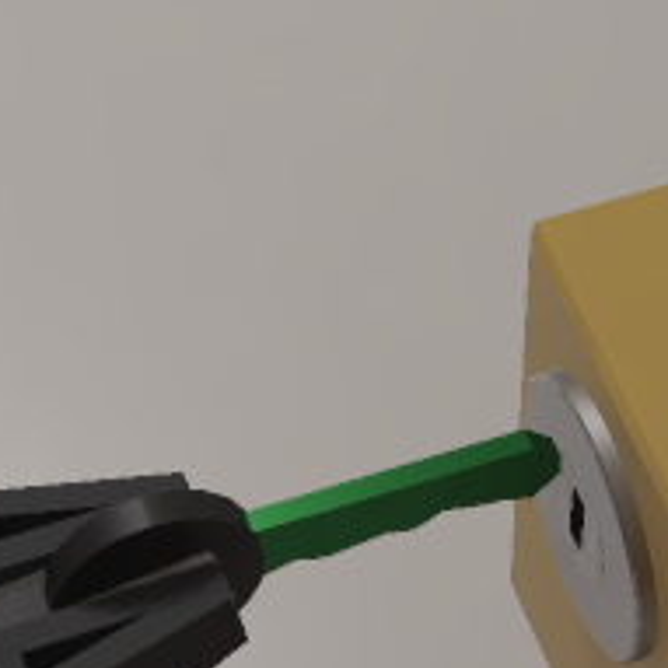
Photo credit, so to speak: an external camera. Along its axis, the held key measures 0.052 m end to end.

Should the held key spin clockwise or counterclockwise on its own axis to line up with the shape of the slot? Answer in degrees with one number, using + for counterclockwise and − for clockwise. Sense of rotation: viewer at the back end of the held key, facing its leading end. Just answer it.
-2

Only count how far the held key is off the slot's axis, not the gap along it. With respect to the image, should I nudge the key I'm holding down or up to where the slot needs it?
down

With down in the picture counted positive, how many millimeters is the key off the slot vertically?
-7 mm

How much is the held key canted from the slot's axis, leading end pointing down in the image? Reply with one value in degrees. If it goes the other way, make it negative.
0

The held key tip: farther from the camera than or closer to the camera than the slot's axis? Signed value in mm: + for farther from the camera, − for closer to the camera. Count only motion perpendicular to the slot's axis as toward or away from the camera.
-11

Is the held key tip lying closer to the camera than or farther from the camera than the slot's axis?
closer
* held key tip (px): (556, 455)
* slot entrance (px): (577, 519)
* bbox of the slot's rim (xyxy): [569, 483, 585, 554]
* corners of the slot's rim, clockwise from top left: (573, 483), (585, 507), (581, 554), (569, 530)
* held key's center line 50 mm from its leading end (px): (66, 602)
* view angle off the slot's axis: 76°

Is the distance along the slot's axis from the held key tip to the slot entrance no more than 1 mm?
no
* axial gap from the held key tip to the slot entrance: 3 mm
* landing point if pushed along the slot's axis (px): (583, 447)
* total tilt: 0°
